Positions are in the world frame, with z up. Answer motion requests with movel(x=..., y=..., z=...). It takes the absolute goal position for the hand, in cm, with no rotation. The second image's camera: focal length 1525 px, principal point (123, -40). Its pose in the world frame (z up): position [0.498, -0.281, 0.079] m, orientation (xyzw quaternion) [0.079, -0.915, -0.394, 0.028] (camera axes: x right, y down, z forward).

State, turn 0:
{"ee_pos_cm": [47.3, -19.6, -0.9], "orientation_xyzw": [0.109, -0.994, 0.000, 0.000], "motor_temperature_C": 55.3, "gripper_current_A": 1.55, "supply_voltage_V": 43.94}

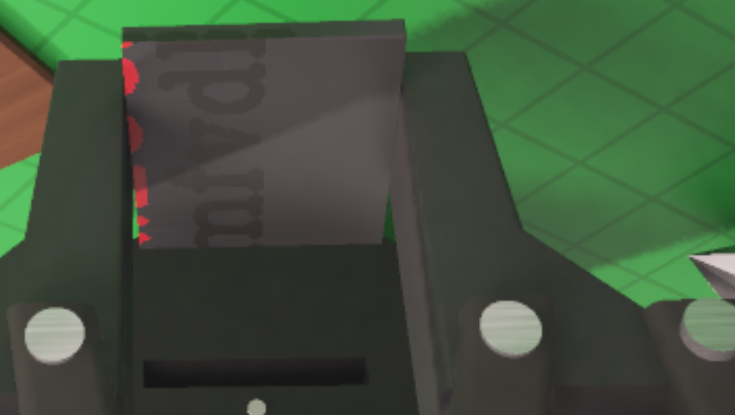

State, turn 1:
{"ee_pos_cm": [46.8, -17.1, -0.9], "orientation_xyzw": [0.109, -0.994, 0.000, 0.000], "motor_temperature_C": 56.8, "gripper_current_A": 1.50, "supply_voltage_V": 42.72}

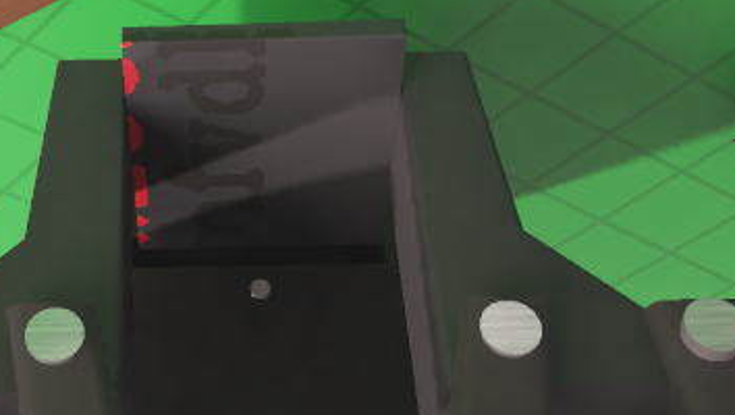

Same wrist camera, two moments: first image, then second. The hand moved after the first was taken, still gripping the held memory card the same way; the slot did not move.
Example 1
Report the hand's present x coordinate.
46.8 cm
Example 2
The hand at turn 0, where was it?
[47.3, -19.6, -0.9]
